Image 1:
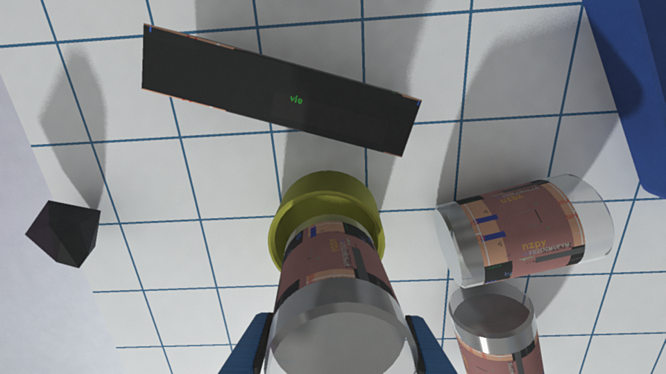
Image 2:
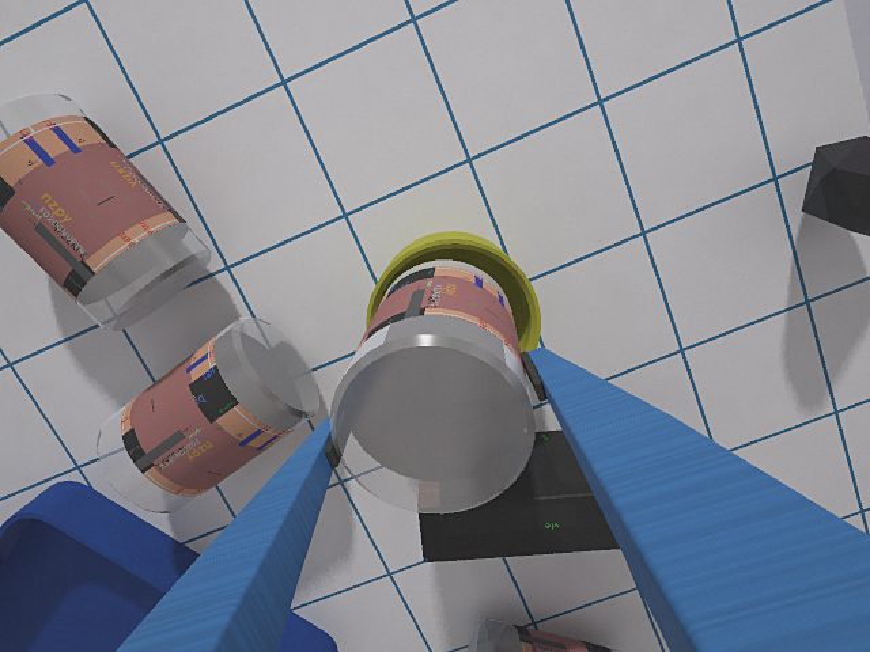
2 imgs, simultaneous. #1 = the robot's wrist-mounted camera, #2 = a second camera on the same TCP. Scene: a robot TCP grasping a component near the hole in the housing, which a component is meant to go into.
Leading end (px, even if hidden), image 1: (329, 254)
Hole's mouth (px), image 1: (326, 245)
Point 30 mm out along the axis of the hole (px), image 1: (323, 278)
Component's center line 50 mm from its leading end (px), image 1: (336, 315)
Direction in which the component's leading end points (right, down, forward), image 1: [-0.06, -0.28, 0.96]
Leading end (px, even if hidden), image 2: (445, 324)
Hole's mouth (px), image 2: (453, 327)
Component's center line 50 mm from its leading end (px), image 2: (437, 383)
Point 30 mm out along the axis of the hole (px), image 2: (455, 349)
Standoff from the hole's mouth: 4.6 mm
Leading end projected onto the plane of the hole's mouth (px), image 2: (445, 321)
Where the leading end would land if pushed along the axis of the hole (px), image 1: (330, 250)

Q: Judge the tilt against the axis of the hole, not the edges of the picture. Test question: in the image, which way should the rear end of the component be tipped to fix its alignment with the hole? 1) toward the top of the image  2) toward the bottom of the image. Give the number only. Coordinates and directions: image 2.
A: 1

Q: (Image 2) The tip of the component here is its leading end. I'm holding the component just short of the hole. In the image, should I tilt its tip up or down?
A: Down

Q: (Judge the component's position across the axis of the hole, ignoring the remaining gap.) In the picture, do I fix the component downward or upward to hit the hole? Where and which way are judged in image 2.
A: Fix it downward in the picture.

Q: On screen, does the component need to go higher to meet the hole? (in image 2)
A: No

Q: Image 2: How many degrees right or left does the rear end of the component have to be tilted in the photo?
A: 3° right.
